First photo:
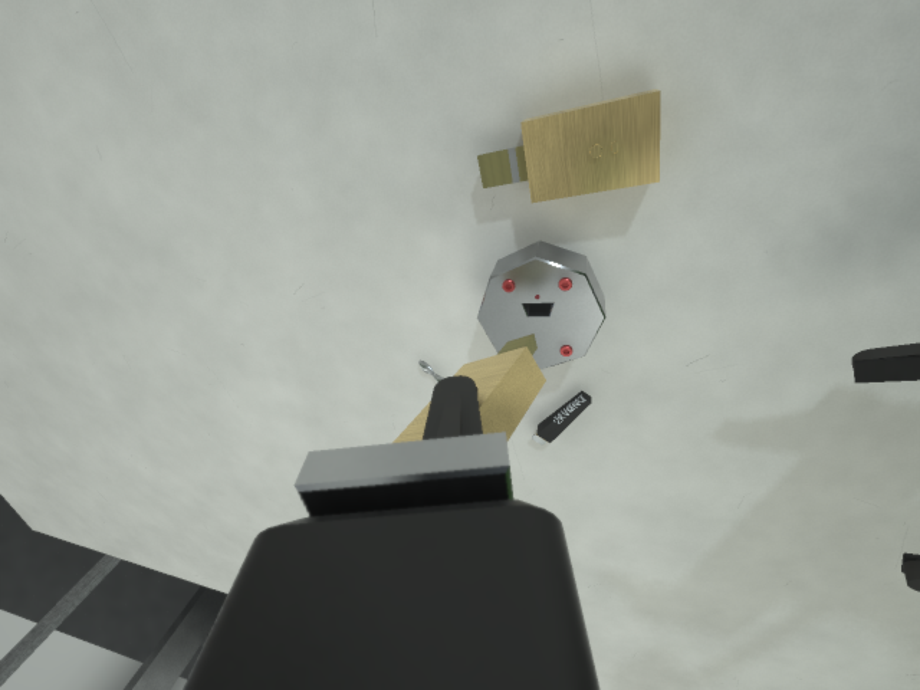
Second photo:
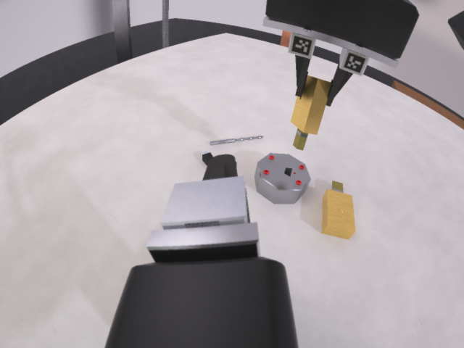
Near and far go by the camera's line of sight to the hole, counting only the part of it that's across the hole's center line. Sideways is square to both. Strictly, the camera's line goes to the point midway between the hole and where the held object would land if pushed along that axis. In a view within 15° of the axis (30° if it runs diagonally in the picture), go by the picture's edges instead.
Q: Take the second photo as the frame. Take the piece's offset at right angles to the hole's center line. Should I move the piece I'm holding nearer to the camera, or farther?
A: I should move it nearer.
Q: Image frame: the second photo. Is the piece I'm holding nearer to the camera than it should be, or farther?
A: It's farther than it should be.
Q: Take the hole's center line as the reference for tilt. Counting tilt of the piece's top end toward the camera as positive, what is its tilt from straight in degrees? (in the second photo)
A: -16°
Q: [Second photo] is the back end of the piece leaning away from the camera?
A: yes
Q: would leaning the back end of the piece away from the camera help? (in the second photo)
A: no
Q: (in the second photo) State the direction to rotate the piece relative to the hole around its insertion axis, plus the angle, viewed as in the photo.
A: clockwise, 27°
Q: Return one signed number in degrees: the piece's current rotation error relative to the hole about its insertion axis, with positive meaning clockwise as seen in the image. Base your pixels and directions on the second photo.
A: -27
